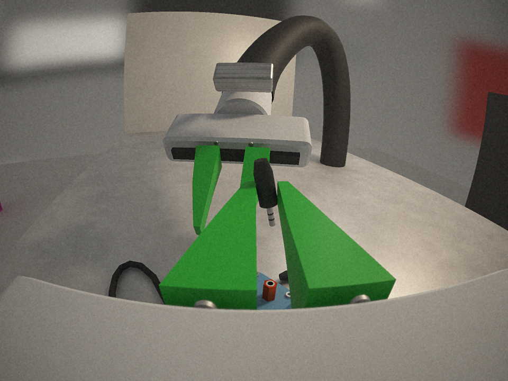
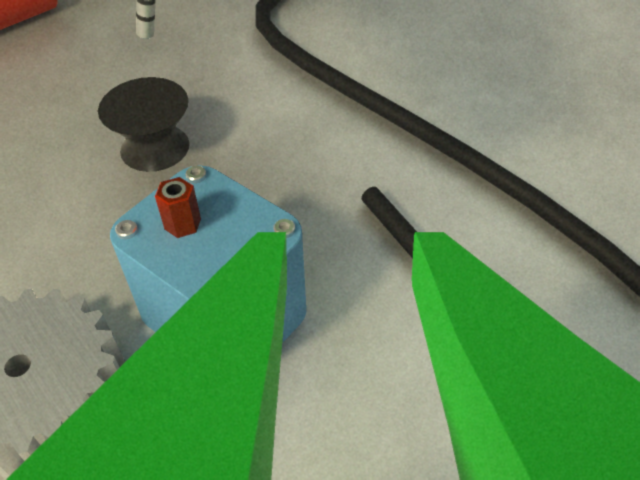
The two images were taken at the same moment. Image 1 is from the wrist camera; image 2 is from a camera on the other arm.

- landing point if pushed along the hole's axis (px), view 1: [266, 282]
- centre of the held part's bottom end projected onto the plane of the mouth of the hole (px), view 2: [183, 191]
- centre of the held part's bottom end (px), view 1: [272, 225]
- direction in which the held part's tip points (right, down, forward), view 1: [0.18, 0.91, 0.36]
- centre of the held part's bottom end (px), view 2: [145, 35]
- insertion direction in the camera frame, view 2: [0.02, 0.62, 0.78]
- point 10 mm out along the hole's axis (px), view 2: [166, 160]
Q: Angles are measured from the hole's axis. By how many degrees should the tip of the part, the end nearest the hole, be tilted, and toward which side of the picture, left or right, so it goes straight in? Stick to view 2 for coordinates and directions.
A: 13° to the right
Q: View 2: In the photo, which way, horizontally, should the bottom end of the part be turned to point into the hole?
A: Right
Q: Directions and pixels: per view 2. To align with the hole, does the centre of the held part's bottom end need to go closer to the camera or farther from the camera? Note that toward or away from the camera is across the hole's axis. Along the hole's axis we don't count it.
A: farther
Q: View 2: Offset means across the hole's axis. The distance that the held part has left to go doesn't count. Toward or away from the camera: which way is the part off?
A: Toward the camera
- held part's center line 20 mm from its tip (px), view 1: [267, 194]
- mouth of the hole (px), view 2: [173, 189]
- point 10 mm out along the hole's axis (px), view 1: [271, 272]
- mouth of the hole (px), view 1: [270, 283]
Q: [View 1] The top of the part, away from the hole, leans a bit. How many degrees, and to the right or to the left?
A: 13° to the left
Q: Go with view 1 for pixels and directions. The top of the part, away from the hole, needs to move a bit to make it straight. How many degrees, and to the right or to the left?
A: 13° to the right
